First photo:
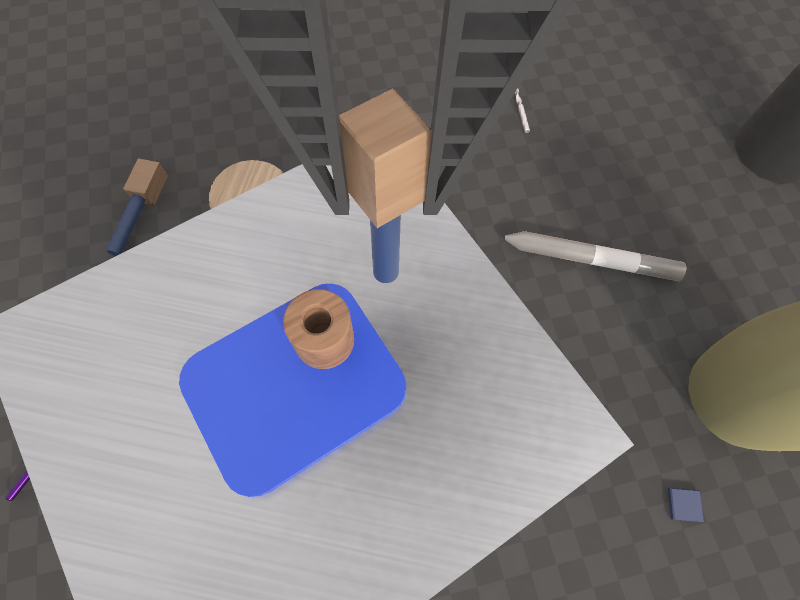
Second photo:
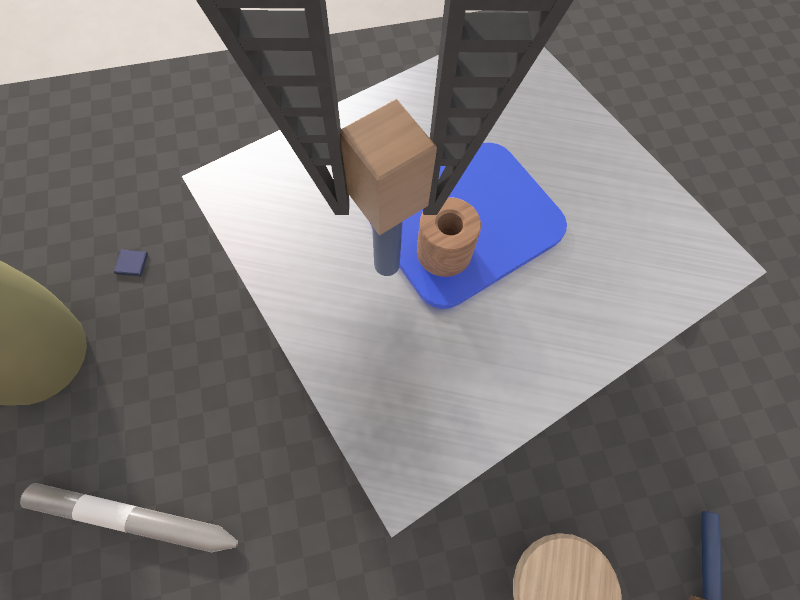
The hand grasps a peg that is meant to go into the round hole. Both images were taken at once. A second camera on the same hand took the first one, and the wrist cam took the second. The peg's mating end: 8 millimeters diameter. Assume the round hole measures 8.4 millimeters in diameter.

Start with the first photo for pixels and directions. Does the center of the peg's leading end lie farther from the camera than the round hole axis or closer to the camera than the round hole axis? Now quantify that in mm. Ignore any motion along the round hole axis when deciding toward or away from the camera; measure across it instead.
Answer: 11.5 mm farther

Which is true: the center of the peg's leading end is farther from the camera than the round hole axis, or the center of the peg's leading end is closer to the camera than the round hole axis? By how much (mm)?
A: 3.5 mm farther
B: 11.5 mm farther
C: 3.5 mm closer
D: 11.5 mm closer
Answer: B

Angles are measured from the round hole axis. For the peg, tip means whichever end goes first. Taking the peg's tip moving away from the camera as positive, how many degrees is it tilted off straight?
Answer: -2.8°

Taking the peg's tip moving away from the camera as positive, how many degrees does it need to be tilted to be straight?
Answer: 2.8°

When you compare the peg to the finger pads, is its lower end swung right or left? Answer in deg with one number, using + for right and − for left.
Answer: 0.2

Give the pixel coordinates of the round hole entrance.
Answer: (316, 319)

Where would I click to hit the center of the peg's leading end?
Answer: (385, 272)

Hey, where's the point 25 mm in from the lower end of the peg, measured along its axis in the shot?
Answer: (385, 228)

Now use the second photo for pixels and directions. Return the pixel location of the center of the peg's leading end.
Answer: (387, 264)

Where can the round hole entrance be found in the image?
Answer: (450, 222)

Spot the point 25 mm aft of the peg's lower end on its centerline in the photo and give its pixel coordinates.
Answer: (387, 227)

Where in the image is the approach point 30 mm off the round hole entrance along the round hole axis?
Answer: (463, 165)

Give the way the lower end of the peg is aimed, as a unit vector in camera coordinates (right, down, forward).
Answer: [-0.03, 0.33, 0.94]

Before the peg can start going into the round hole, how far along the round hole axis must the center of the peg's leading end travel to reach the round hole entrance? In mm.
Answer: 0.3 mm

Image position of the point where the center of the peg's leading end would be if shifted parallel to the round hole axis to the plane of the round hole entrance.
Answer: (387, 265)

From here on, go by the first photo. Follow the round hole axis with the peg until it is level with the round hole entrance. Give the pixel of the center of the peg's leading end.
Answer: (385, 272)

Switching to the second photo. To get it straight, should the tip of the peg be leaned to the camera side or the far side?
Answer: Lean it 2.8° to the camera side.
